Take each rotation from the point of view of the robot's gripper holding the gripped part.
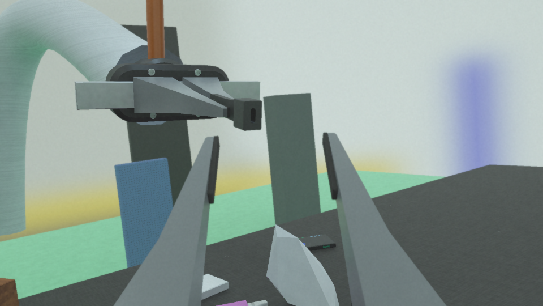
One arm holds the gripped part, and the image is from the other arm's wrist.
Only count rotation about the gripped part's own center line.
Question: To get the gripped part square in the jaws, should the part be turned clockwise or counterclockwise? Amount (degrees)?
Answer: 0.0°
